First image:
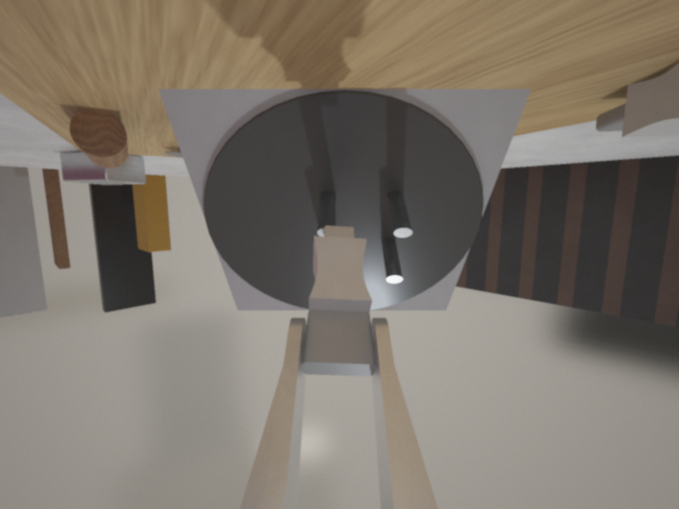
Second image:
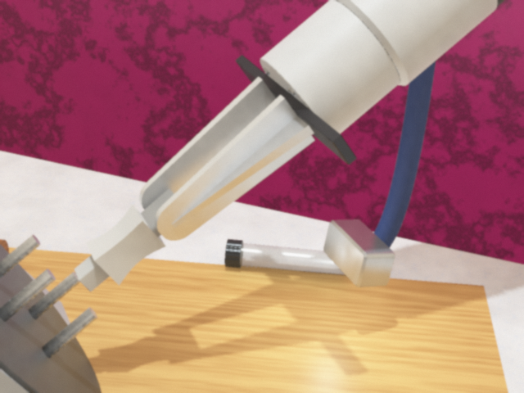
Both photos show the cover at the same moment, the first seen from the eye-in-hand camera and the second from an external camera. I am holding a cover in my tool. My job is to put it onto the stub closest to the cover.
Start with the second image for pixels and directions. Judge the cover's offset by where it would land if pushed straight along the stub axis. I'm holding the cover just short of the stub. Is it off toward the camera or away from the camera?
It's off toward the camera.
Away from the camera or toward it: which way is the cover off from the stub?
toward
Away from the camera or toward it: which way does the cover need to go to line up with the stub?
away
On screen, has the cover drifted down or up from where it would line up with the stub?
Down
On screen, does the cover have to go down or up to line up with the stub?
Up
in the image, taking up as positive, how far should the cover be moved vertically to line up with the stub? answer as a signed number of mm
+4 mm
